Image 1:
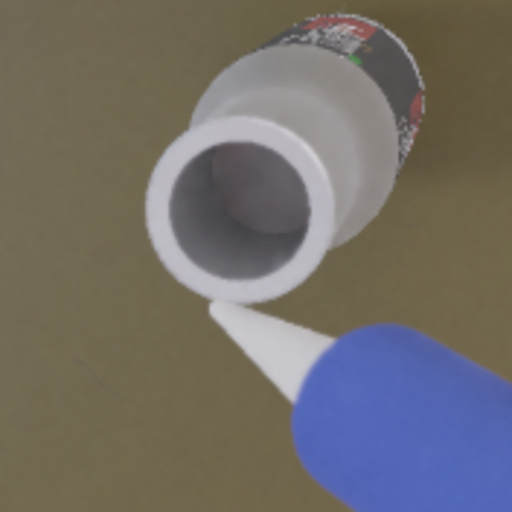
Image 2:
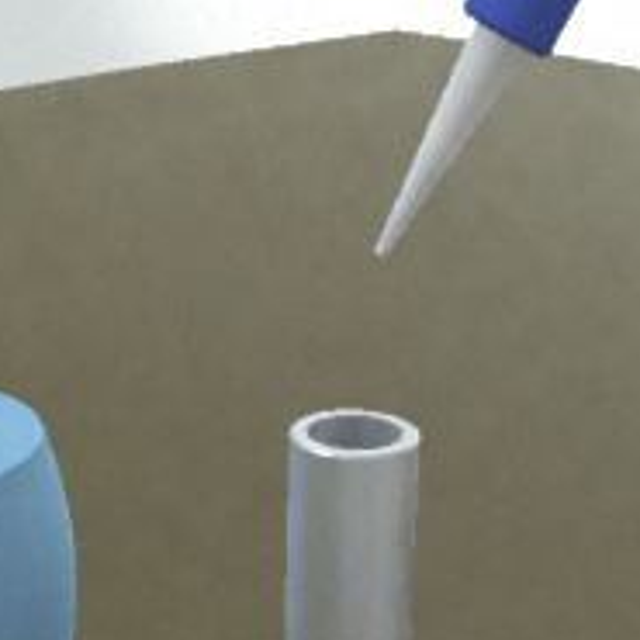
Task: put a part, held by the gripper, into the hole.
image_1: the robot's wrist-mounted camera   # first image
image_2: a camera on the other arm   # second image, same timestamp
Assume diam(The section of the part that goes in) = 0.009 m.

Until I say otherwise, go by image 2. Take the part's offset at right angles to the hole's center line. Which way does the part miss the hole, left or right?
right

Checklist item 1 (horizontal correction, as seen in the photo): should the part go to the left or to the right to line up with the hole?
Left

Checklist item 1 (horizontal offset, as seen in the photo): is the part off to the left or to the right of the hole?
Right

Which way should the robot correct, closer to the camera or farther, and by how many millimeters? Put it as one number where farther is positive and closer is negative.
+4.8 mm

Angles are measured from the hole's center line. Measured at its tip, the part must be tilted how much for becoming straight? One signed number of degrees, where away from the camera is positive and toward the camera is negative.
+4°

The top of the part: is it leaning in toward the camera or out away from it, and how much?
Out away from the camera, 4 degrees

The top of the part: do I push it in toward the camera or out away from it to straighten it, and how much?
In toward the camera, 4 degrees

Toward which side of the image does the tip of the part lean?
Left
